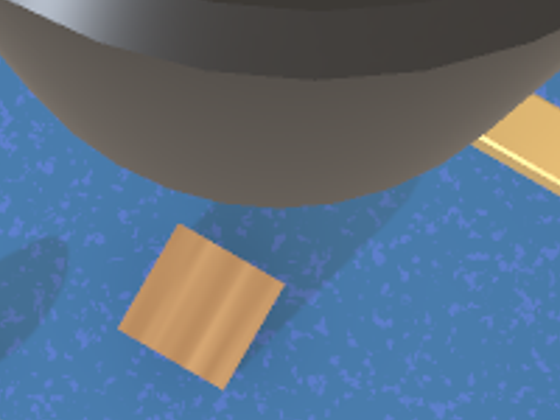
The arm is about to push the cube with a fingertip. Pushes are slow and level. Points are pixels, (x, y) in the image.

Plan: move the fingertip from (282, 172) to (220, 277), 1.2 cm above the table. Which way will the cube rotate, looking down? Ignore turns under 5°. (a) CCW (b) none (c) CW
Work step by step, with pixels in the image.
In the image, it goes mostly down.
The center of mass is at (203, 308).
The push's line passes through the center of mass.
Pushing down, through the center of mass, slides it with almost no turn.
Answer: b
